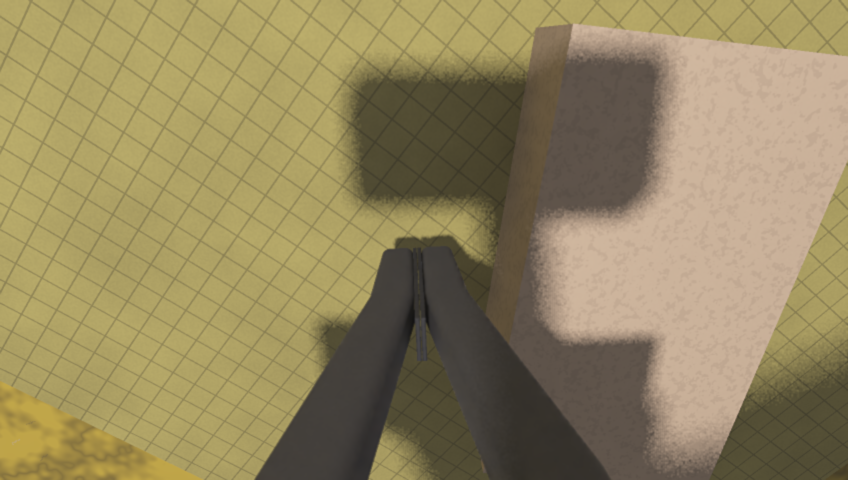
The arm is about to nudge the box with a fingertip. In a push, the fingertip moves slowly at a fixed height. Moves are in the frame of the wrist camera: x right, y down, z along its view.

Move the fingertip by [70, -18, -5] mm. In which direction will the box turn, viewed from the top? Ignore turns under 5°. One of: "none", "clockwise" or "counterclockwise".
clockwise

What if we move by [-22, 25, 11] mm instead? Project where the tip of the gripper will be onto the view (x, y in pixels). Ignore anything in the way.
[350, 340]
